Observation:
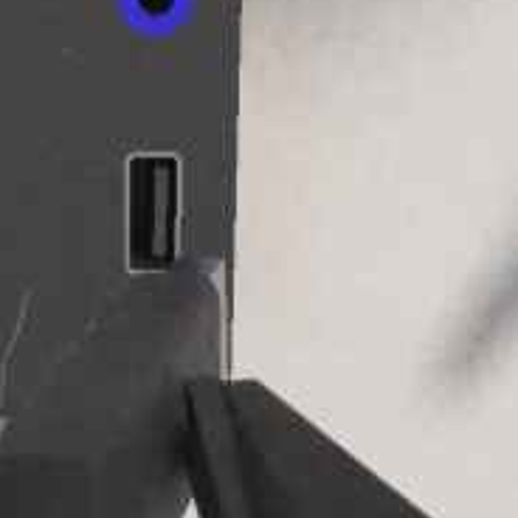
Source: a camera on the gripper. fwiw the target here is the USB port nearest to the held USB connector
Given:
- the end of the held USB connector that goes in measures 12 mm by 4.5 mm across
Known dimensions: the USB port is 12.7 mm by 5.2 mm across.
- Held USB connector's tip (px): (201, 323)
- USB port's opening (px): (153, 213)
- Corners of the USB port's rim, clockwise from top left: (129, 156), (177, 156), (175, 269), (128, 270)
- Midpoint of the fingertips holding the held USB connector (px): (88, 430)
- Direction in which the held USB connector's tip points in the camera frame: [0.17, -0.29, 0.94]
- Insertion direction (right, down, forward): [-0.13, -0.31, 0.94]
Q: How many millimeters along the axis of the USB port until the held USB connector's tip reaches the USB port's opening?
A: Unclear from nearly end-on: probably 34 to 55 mm. A look from the side would help.
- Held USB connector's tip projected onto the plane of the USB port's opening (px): (158, 209)
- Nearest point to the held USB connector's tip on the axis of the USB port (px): (194, 327)
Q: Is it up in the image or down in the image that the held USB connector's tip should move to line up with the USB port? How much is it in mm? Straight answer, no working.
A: 0 mm
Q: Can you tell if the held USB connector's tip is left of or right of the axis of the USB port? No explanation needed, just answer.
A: Right
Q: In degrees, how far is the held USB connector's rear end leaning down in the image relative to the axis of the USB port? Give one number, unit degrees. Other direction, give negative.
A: -1
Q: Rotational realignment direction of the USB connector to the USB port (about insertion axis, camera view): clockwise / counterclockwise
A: clockwise
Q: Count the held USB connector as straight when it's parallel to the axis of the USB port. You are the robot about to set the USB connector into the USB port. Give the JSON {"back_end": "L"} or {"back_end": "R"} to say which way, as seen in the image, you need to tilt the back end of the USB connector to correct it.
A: {"back_end": "R"}
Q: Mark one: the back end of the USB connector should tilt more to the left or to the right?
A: right
